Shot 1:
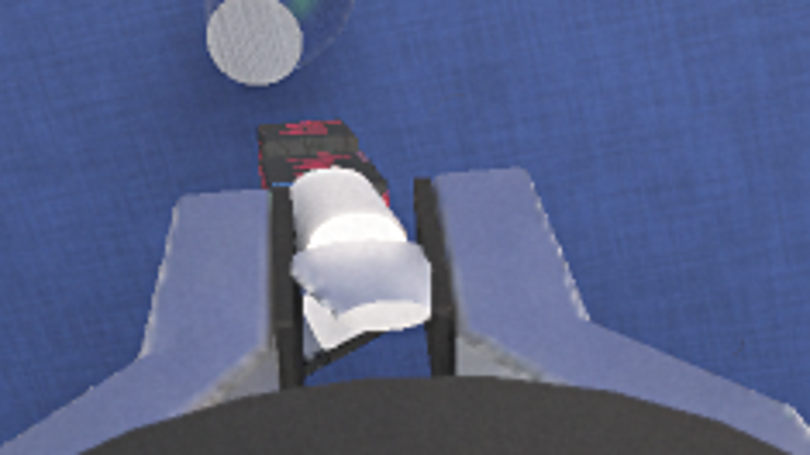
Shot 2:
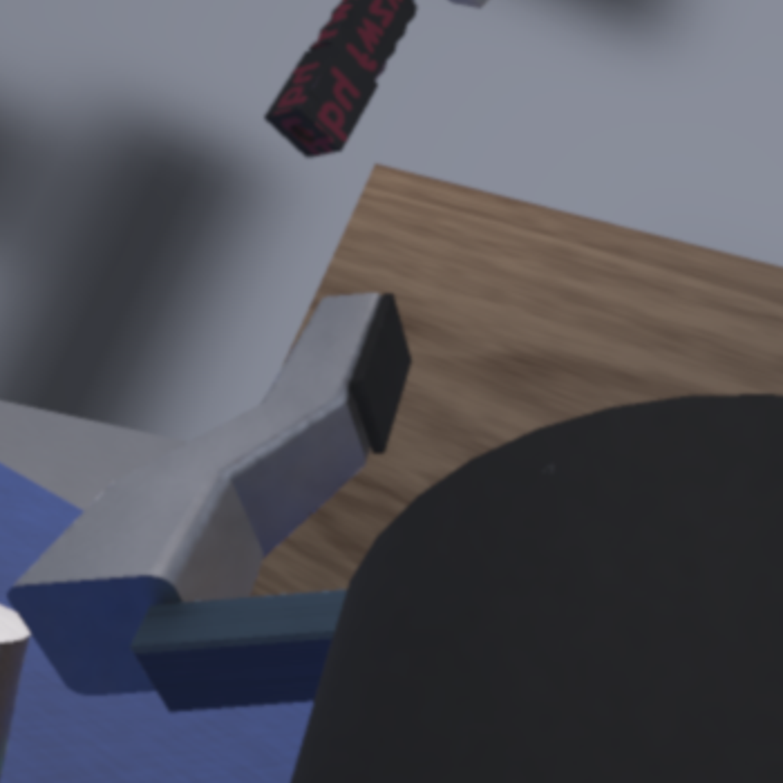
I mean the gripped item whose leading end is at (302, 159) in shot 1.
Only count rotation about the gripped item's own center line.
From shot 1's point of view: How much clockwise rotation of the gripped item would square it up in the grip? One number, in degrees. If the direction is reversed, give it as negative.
-1.8

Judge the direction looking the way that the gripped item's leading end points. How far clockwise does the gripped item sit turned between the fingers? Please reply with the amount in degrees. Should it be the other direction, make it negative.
1.8
